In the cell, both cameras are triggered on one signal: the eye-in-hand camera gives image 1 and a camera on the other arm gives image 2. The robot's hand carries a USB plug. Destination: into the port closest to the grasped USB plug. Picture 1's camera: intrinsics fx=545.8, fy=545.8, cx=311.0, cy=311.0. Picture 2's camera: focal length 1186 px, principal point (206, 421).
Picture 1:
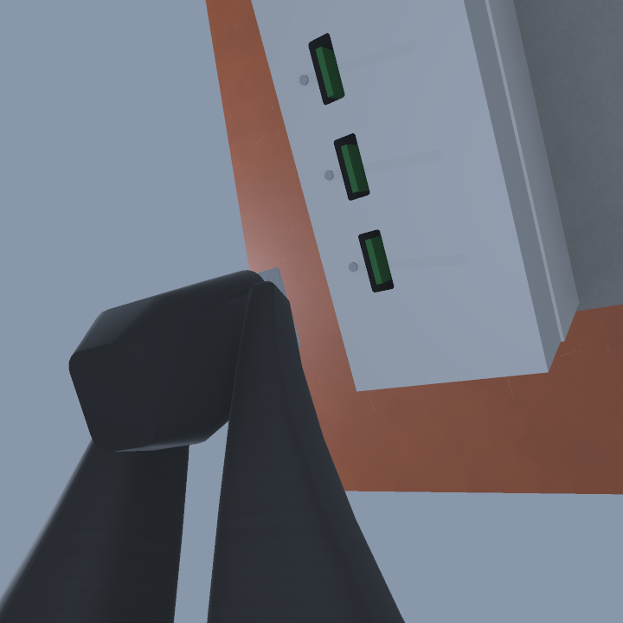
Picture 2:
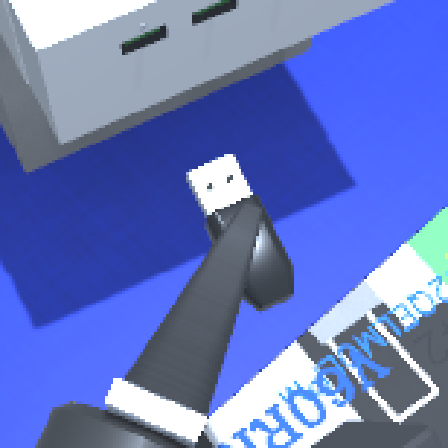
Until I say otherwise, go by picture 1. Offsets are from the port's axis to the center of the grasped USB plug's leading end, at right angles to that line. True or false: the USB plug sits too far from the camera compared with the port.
False

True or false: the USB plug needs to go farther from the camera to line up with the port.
True

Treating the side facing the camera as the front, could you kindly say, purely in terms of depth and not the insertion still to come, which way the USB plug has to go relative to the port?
Toward the back

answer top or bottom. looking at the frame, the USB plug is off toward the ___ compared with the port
bottom

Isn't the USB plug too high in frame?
No

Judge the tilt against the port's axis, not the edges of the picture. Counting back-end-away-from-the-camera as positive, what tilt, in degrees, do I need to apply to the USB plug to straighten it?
12.1 degrees
